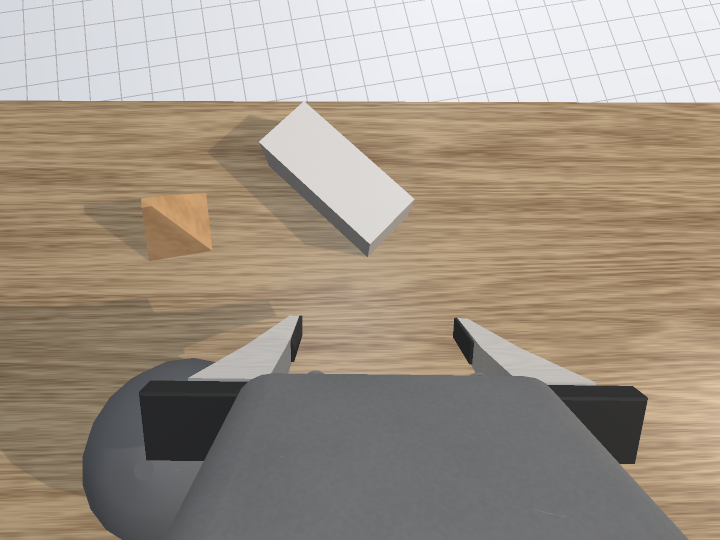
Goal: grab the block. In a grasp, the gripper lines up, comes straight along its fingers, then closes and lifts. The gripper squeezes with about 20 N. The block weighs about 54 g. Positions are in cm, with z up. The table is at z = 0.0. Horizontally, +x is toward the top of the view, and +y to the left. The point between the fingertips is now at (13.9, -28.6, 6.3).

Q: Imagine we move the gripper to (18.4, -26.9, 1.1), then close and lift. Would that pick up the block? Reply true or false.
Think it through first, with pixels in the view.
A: Open fingertips: (282, 241) and (391, 243)
Their height above the table: 1.1 cm
Way in: clear.
The fingers overlap it by 1.5 cm from their tips.
They meet a corner or a slope.
That's too steep for friction to hold.
Answer: false
